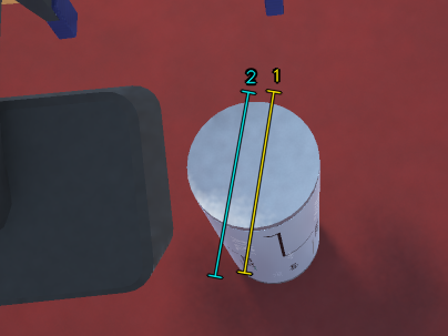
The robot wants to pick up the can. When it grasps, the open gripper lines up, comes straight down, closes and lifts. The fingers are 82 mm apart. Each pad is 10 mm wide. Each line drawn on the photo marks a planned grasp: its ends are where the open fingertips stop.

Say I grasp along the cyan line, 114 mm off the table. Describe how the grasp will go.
It's held firmly, and lifts cleanly.
